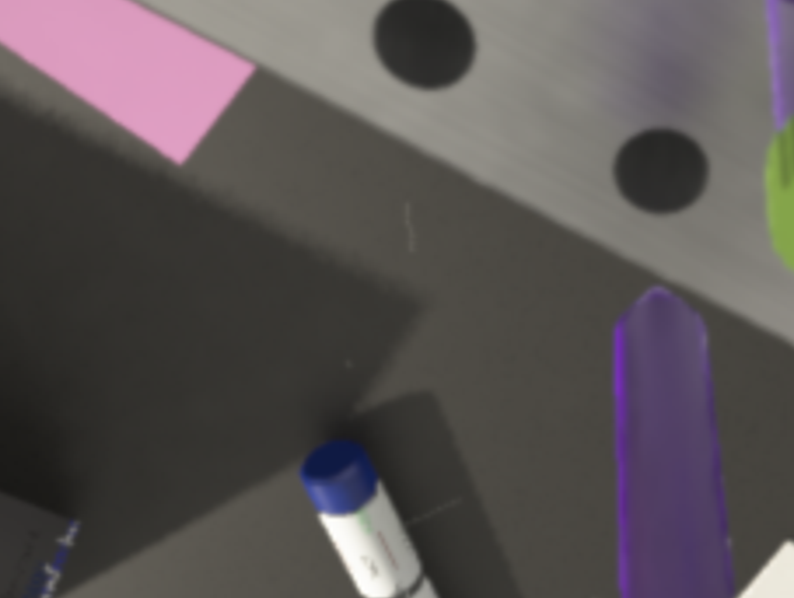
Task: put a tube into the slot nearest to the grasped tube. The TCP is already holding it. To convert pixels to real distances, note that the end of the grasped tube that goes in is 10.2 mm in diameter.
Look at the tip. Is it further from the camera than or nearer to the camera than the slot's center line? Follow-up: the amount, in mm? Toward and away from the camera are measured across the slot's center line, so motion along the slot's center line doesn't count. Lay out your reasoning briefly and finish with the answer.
Tip at [657, 296], slot at [661, 172]
Gap along the axis ≈ 20.0 mm
Pushed straight in, it lands at [659, 203]
Its miss has a component of 30.8 px further from the camera
Scale that way ≈ 7.1 px/mm
Offset = 30.8 / 7.1 = 4.3 mm
So: 4.3 mm further
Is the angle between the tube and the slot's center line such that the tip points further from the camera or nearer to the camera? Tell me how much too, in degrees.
6° further
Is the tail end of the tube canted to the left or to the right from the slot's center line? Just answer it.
right
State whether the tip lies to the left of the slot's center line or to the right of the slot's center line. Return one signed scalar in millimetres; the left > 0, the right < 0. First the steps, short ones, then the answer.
Tip at [657, 296], slot at [661, 172]
Gap along the axis ≈ 20.0 mm
Pushed straight in, it lands at [659, 203]
Its miss has a component of 0.8 px to the left
Scale that way ≈ 8.03 px/mm
Offset = 0.8 / 8.03 = 0.1 mm
So: 0.1
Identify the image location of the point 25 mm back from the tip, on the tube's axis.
[665, 416]
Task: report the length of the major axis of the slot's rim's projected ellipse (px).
98
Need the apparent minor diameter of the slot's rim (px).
87
